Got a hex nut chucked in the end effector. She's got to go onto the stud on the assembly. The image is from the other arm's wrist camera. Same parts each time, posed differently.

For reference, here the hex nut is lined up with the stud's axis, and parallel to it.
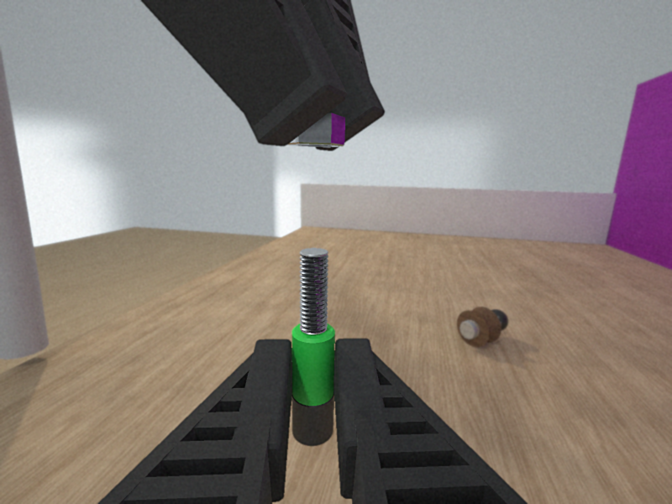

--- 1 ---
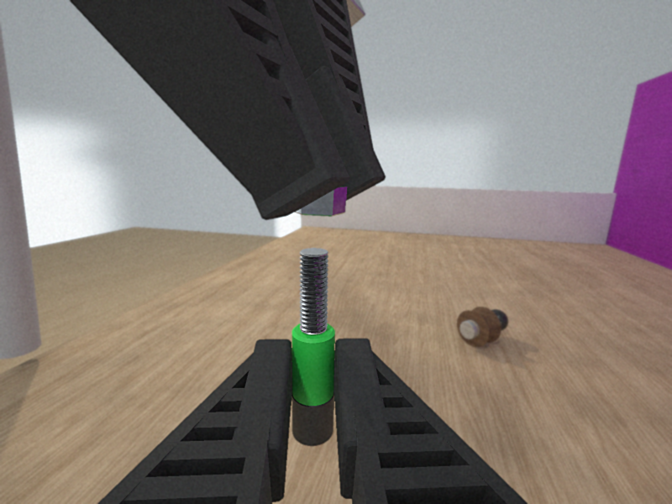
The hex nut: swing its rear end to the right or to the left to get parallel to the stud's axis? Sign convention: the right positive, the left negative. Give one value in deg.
-2
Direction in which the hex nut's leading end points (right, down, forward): [-0.06, 0.96, 0.26]

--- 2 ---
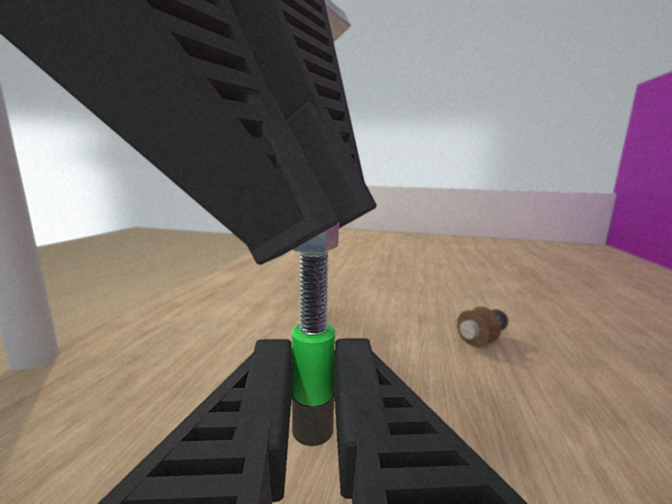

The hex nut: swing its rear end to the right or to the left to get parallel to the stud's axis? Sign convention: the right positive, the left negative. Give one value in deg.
-2
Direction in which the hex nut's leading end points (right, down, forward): [-0.06, 0.97, 0.22]

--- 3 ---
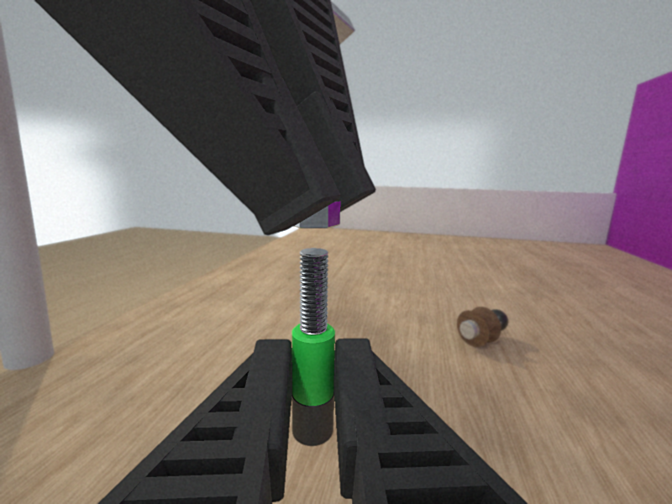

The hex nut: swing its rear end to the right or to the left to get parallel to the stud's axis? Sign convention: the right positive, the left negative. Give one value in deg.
0
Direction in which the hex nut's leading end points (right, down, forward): [-0.01, 0.98, 0.21]

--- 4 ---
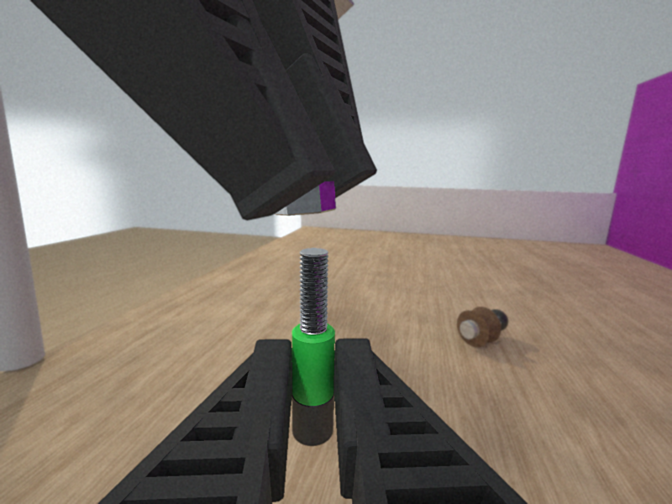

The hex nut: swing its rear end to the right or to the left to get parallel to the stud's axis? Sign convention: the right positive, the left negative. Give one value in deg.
6
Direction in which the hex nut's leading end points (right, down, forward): [0.08, 0.98, 0.20]
